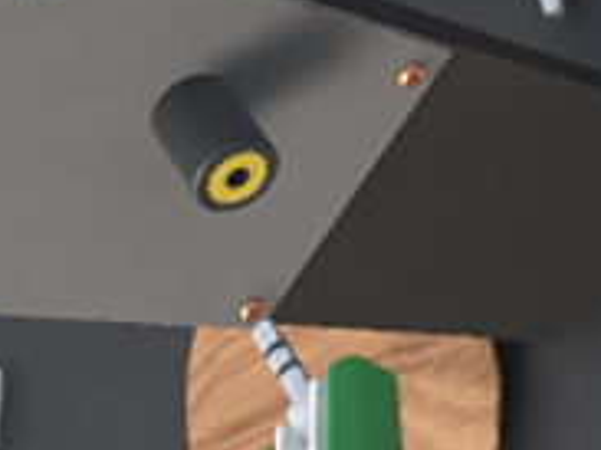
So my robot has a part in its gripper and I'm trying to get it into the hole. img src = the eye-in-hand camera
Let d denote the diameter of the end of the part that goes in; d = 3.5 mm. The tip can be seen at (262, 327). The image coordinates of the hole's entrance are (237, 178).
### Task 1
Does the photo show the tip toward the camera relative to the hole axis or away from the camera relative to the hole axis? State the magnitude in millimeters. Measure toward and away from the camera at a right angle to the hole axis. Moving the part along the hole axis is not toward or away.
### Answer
away, 3.0 mm
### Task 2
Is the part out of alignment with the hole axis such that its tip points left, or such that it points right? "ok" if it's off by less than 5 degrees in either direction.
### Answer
ok
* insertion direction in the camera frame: [-0.47, -0.72, 0.51]
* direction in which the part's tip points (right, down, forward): [-0.47, -0.72, 0.51]
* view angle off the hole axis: 50 degrees
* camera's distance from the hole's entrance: 17.5 cm
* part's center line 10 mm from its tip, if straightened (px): (297, 382)
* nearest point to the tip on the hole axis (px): (308, 282)
